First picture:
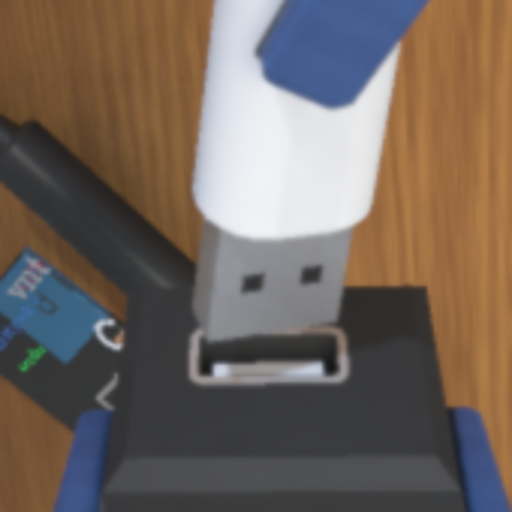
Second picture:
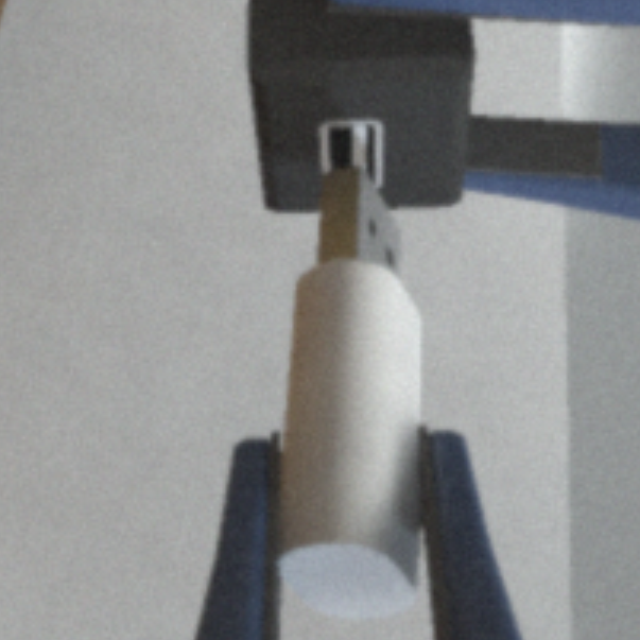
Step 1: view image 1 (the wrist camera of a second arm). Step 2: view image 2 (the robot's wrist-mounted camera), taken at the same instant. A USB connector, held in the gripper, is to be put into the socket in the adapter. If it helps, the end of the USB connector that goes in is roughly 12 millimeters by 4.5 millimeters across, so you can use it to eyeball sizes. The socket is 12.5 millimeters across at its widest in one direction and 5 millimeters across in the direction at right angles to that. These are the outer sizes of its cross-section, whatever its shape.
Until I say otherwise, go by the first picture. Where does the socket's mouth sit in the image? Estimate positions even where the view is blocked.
(268, 354)

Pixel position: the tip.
(264, 316)

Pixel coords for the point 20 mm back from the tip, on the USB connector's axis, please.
(294, 117)

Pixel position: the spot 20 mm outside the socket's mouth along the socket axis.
(264, 173)

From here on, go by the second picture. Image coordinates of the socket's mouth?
(351, 156)

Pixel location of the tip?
(362, 201)

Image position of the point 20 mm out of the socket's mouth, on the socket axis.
(359, 333)

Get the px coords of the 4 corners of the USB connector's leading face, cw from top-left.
(321, 171), (362, 162), (401, 230), (362, 238)

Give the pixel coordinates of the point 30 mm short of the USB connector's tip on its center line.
(351, 477)

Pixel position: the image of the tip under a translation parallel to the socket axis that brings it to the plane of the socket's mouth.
(360, 157)

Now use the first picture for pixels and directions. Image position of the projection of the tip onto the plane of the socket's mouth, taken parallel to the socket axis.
(265, 362)

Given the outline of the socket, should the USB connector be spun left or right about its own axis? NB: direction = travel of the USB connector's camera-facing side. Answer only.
Left

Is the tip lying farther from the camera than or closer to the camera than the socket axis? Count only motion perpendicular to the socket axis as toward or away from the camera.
Closer

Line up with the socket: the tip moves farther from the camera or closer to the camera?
Farther

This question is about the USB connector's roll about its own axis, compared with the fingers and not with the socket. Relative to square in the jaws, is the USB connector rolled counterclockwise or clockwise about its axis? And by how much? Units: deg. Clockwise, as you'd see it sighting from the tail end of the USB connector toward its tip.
Counterclockwise, 20°

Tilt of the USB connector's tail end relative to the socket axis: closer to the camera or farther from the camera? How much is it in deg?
Farther, 4°

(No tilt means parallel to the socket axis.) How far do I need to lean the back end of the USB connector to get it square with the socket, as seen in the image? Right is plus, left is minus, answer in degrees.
-8°

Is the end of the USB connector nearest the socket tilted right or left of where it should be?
left
